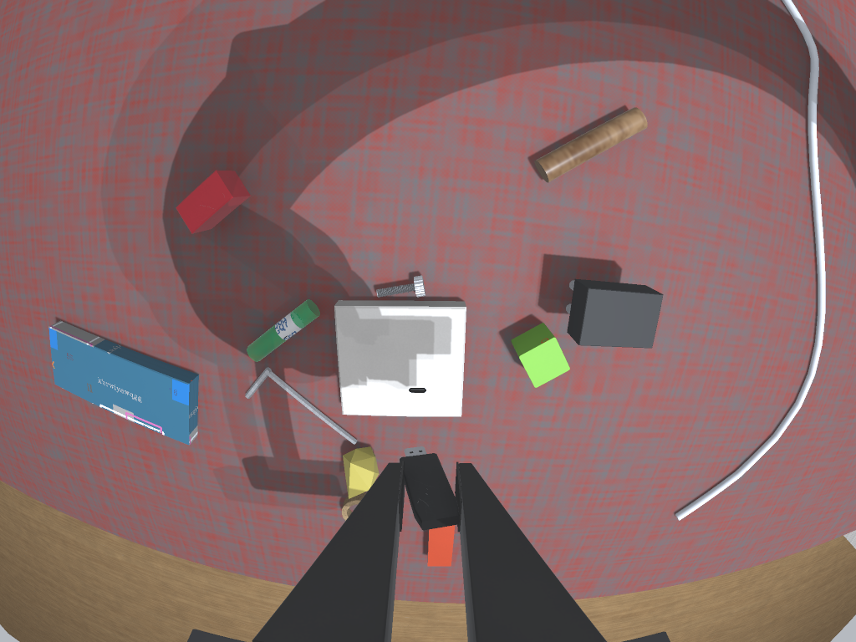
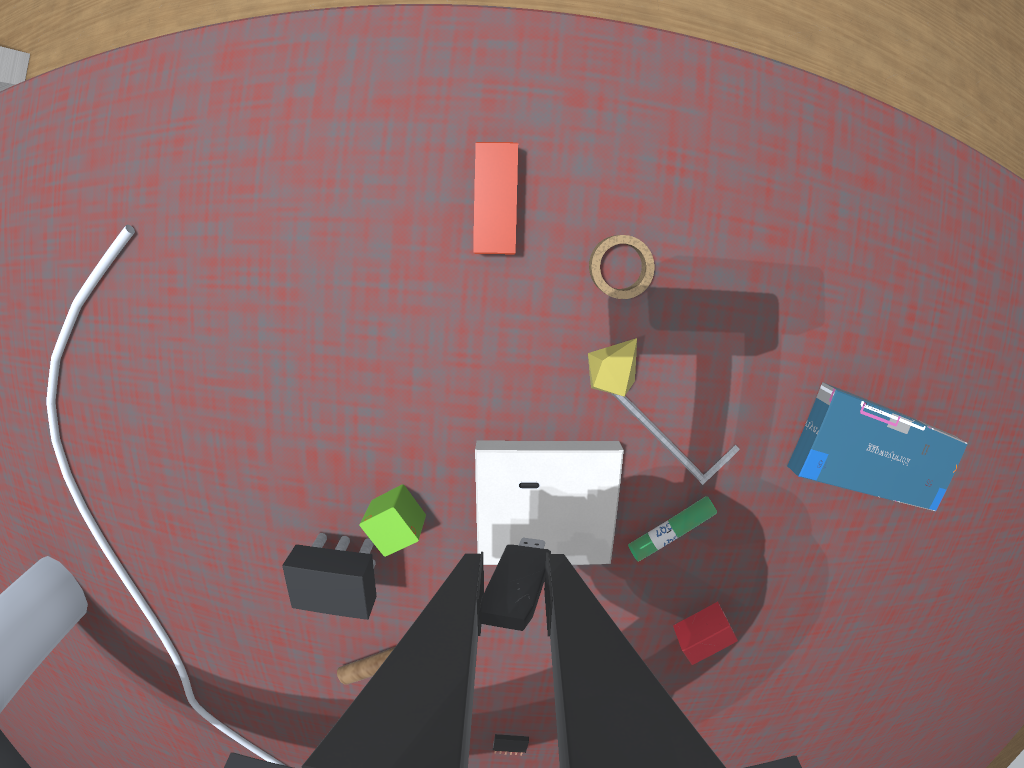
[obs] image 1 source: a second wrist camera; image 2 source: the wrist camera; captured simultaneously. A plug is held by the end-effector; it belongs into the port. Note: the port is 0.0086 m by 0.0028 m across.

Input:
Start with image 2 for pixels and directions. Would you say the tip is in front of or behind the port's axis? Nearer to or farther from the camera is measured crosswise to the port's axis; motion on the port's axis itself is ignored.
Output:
in front
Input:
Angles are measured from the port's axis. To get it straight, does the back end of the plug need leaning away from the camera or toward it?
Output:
Away from the camera
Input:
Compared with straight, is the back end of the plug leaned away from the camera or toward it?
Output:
Toward the camera
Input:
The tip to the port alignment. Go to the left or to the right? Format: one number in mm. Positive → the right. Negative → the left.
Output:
-0.3
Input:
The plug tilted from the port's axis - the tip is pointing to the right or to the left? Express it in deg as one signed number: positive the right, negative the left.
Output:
13
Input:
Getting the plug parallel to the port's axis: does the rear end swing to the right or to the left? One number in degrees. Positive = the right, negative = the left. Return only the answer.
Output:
13
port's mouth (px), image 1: (417, 390)
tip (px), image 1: (414, 449)
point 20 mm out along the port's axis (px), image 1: (416, 410)
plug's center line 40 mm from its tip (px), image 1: (439, 520)
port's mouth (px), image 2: (529, 485)
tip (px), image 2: (533, 541)
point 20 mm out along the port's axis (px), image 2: (530, 509)
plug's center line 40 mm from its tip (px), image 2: (502, 618)
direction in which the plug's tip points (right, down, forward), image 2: [0.24, -0.25, 0.94]
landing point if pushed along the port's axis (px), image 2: (529, 479)
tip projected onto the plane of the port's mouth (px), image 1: (417, 395)
